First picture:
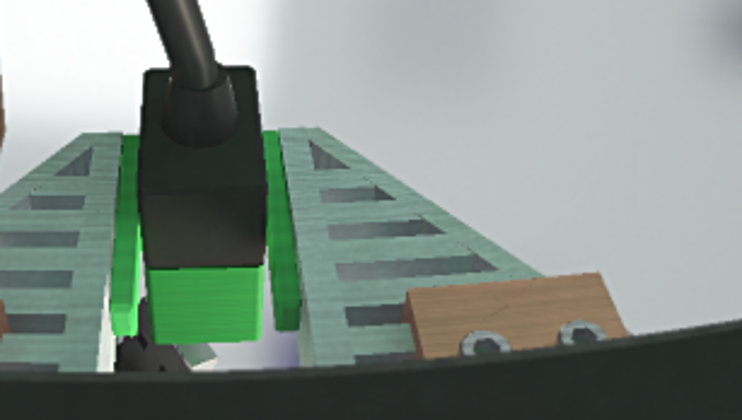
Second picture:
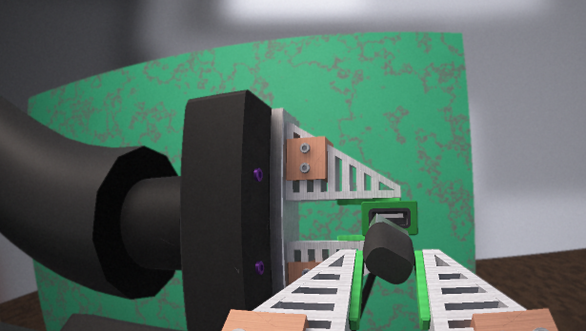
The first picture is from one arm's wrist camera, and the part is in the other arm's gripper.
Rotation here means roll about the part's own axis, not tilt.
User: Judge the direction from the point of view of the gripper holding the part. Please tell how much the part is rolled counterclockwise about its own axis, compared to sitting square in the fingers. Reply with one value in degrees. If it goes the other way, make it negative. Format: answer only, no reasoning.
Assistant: -31.4
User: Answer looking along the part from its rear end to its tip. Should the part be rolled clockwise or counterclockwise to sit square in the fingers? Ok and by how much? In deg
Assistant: Counterclockwise, 31.4°
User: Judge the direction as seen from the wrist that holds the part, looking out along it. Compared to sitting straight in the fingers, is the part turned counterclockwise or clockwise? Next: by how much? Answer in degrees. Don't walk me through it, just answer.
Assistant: Clockwise, 31.4°
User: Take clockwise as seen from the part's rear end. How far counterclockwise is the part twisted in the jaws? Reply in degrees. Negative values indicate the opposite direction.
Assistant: -31.4
